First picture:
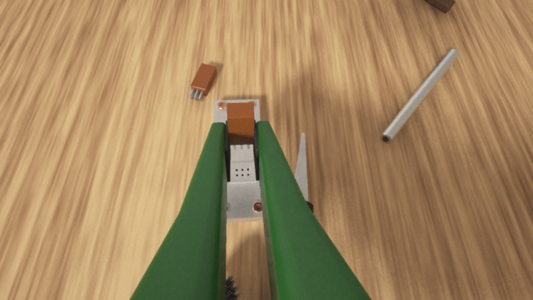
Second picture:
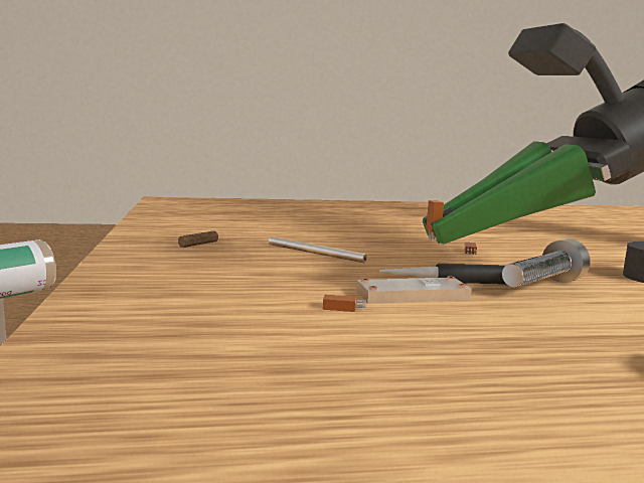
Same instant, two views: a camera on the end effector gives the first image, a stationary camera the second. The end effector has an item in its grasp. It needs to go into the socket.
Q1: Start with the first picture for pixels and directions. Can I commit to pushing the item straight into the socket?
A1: Yes. It's lined up and straight, so guide it straight in.
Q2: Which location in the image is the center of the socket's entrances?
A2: (242, 172)
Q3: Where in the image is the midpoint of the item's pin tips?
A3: (241, 145)
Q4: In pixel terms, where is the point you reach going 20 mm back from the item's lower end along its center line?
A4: (240, 124)
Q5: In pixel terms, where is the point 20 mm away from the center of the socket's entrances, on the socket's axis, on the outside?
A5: (241, 157)
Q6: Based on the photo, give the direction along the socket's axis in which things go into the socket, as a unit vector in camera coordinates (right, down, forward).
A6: [-0.05, 0.47, 0.88]
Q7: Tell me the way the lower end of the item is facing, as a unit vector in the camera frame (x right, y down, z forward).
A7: [-0.06, 0.47, 0.88]
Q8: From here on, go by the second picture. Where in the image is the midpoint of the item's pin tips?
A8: (432, 240)
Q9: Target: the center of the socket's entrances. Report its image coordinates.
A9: (429, 280)
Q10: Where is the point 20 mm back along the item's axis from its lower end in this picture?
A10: (434, 215)
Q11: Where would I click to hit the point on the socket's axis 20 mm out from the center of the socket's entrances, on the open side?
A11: (431, 256)
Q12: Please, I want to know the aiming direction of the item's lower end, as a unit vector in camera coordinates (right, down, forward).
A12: [-0.04, 0.98, 0.21]
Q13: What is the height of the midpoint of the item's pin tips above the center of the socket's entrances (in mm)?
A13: 34 mm
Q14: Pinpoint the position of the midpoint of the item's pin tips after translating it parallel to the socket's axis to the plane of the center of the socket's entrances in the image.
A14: (429, 280)
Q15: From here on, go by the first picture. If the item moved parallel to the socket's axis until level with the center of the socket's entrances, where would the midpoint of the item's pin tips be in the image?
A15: (242, 172)
